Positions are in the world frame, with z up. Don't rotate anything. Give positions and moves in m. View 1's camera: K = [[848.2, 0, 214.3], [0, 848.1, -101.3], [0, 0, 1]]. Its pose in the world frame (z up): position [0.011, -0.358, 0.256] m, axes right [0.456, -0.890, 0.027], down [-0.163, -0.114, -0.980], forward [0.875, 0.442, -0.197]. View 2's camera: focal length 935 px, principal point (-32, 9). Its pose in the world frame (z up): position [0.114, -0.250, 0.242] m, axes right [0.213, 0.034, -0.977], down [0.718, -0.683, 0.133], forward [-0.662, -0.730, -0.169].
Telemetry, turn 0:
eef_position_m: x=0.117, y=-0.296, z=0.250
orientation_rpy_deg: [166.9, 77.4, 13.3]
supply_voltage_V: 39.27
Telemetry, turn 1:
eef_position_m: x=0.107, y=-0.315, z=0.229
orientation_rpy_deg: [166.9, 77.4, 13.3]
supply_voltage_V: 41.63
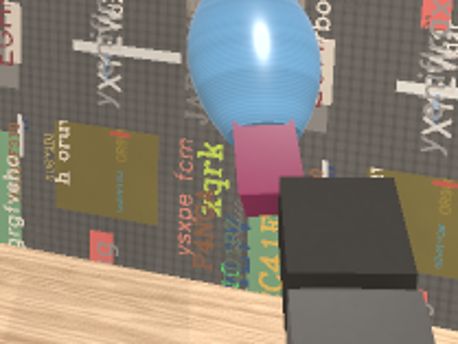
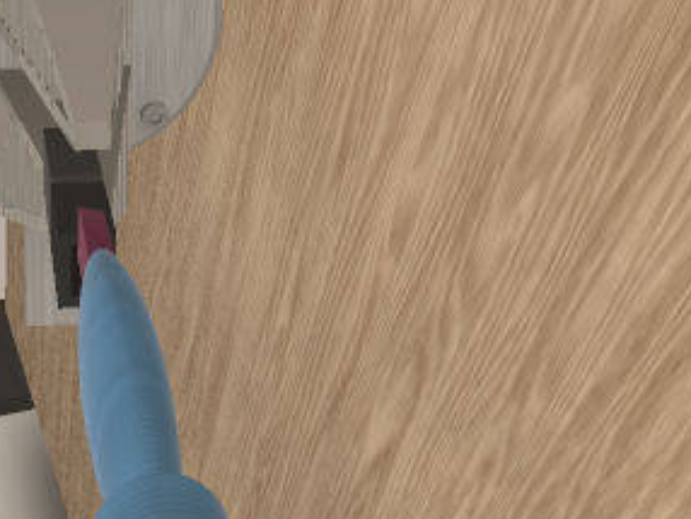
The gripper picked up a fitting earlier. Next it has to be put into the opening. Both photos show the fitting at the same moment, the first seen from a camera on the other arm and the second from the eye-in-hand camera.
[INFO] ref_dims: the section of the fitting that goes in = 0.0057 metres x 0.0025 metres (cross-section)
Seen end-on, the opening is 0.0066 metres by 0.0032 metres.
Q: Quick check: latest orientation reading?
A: [166.9, 77.4, 13.3]
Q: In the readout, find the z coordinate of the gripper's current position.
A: 0.229
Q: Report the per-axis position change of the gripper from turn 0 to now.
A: x=-0.010, y=-0.019, z=-0.021
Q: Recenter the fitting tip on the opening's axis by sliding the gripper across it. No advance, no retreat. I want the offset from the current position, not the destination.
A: x=0.002, y=-0.005, z=0.000
